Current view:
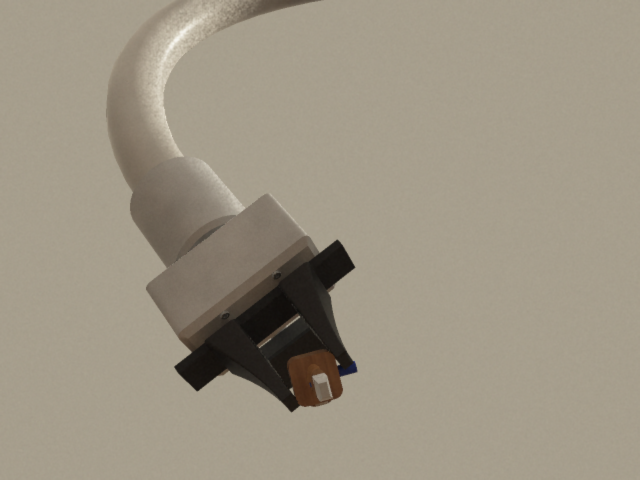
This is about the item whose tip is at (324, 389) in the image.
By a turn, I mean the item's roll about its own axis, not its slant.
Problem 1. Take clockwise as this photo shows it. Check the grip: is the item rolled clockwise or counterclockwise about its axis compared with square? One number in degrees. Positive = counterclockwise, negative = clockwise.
-23
